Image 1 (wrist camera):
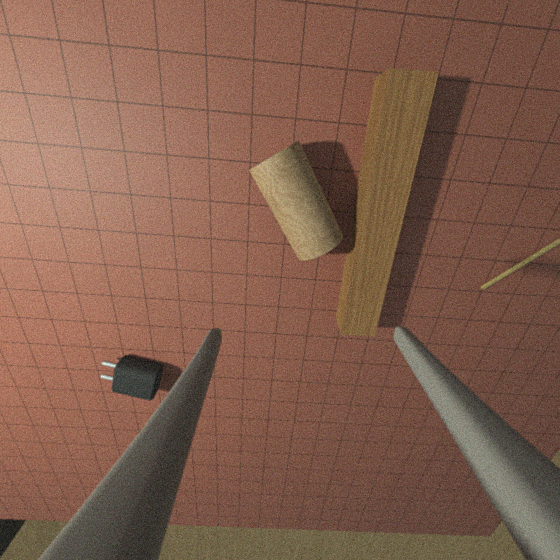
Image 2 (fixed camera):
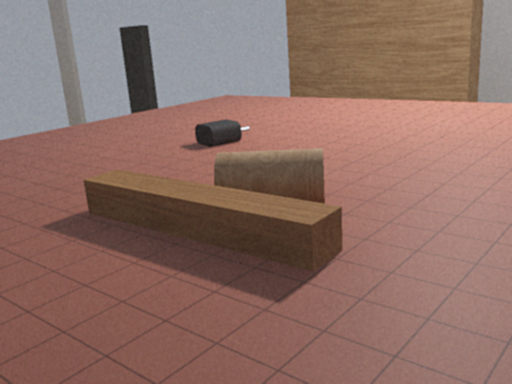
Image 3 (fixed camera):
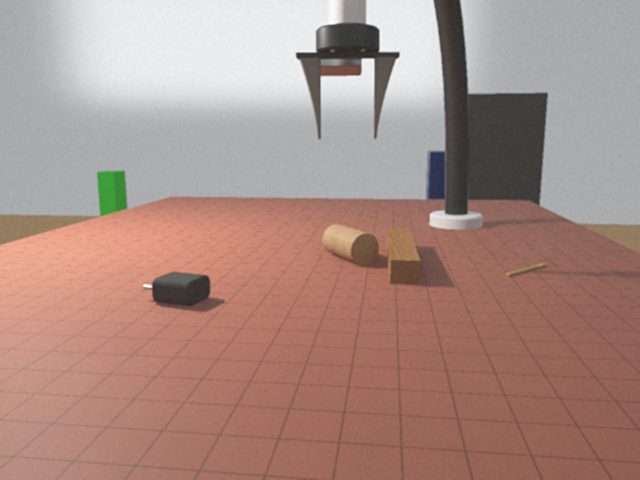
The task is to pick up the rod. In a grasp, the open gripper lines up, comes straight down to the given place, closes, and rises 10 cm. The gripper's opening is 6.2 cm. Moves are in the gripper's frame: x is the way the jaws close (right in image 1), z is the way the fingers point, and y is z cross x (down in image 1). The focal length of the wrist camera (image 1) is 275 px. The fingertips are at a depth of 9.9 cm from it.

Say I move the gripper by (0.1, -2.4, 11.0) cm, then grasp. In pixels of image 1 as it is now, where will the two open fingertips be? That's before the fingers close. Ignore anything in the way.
(249, 209) and (340, 208)

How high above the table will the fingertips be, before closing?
4.3 cm

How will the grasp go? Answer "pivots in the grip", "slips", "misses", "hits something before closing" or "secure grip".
misses

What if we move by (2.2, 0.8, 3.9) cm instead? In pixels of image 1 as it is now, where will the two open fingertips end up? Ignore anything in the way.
(281, 300) and (405, 299)

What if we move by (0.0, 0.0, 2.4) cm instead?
(231, 301) and (373, 300)

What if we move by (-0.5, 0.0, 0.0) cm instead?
(208, 334) and (381, 332)

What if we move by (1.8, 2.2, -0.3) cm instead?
(272, 386) and (434, 384)
